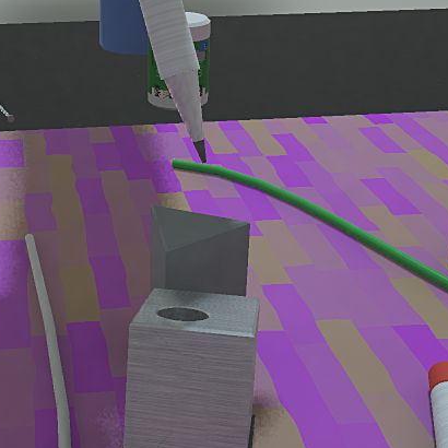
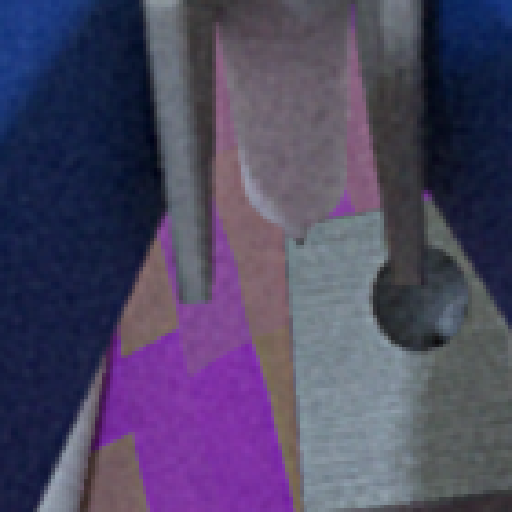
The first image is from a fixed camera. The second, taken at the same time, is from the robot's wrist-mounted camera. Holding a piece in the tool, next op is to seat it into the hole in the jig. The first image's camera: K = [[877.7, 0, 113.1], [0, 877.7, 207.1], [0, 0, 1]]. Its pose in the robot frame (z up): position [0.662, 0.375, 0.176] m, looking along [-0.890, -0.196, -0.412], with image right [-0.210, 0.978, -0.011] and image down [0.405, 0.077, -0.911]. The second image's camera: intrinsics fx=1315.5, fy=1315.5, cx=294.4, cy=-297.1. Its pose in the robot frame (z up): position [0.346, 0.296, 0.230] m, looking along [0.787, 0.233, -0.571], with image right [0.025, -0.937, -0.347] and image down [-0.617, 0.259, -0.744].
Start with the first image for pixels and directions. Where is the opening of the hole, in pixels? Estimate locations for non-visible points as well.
(182, 313)
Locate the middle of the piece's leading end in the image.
(204, 162)
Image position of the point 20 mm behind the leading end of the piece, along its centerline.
(185, 93)
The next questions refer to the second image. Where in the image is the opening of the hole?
(418, 295)
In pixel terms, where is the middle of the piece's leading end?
(299, 239)
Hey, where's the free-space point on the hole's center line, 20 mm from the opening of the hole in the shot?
(379, 265)
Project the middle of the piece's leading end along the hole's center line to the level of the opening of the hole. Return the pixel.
(397, 309)
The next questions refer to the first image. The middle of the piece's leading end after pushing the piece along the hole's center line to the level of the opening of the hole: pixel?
(195, 313)
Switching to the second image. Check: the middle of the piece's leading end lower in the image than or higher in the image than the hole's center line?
lower
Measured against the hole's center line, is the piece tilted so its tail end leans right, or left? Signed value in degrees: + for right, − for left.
19
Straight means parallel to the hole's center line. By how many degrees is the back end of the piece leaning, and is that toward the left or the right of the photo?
19°, toward the right.
